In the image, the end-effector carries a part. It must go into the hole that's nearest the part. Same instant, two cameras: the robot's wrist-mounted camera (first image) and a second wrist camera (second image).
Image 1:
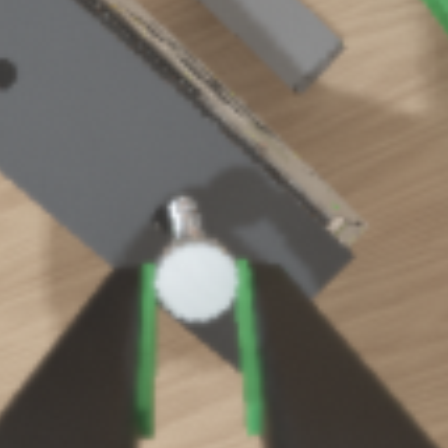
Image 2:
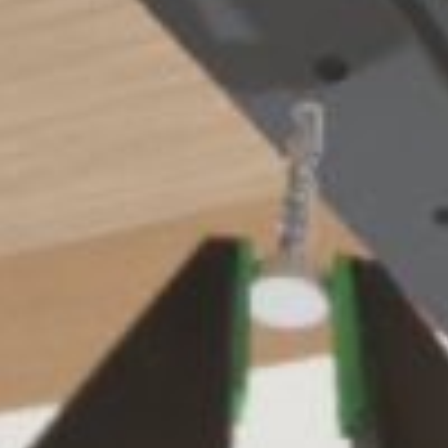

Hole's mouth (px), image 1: [168, 218]
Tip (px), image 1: [182, 209]
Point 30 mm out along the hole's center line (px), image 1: [177, 287]
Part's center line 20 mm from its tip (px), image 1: [191, 252]
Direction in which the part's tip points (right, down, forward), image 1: [-0.05, -0.31, 0.95]
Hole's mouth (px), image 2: [331, 69]
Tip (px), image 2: [308, 112]
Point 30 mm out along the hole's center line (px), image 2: [314, 241]
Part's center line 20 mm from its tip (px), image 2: [295, 227]
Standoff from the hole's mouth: 6 mm
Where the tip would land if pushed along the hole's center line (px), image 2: [312, 83]
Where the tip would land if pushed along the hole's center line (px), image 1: [180, 198]

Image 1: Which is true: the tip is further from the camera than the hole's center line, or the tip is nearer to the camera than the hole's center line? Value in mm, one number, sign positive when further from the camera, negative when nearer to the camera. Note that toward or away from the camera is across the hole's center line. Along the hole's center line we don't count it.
-3

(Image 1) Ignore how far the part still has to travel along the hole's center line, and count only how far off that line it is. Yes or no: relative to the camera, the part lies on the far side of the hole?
No

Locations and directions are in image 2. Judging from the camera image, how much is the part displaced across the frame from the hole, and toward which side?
2 mm toward the left

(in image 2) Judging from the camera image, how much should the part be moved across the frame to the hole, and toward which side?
2 mm toward the right
